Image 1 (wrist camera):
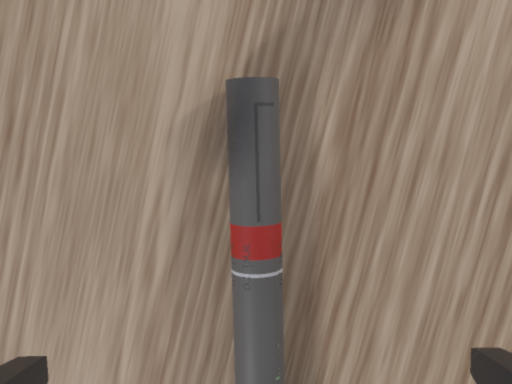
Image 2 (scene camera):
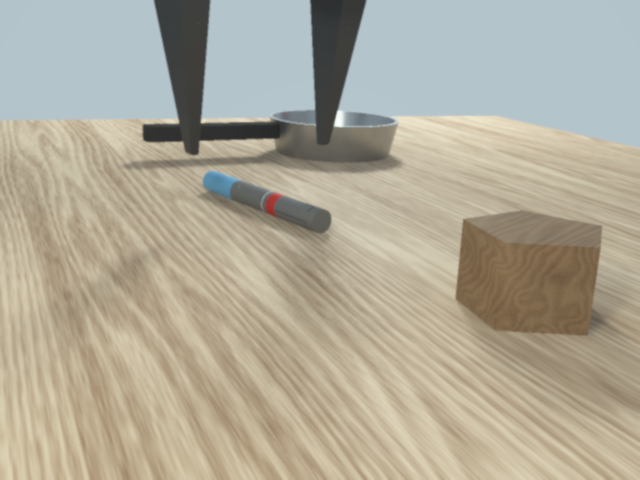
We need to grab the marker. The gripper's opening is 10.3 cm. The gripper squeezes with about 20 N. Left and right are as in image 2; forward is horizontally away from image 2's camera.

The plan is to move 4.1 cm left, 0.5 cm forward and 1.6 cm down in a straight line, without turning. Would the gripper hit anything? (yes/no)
no
